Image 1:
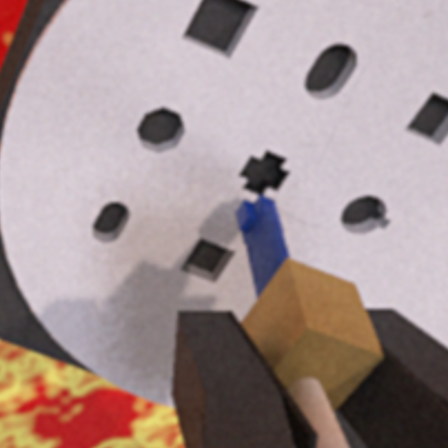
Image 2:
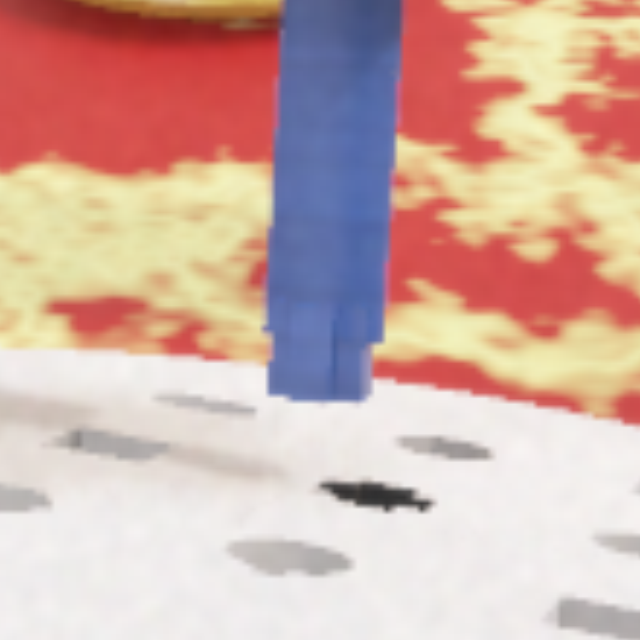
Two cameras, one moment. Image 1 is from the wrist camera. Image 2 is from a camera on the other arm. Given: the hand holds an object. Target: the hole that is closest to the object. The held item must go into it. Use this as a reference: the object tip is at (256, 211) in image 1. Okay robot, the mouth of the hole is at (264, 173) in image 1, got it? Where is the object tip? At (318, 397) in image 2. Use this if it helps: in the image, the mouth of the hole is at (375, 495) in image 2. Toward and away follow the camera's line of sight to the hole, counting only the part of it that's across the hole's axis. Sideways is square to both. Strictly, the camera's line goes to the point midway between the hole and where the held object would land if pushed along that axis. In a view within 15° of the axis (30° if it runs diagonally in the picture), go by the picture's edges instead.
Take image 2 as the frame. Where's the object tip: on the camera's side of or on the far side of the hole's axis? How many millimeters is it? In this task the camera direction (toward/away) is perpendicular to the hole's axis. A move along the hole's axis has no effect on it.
far side, 1.4 mm
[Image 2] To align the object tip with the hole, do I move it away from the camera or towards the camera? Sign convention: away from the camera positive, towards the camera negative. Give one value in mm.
-1.4
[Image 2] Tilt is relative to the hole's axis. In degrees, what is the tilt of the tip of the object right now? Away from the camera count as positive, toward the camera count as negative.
-4°
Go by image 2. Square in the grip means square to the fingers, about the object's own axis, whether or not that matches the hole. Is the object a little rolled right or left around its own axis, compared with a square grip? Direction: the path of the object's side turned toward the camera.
left
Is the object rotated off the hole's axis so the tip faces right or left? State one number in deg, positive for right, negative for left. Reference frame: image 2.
4
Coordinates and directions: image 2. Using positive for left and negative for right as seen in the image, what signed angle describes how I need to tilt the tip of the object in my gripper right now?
4°
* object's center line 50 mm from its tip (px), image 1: (294, 363)
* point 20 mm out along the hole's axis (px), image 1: (287, 215)
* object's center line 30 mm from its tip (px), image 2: (340, 41)
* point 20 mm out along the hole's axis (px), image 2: (406, 261)
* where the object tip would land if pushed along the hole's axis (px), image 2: (308, 482)
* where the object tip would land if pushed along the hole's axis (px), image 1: (249, 196)
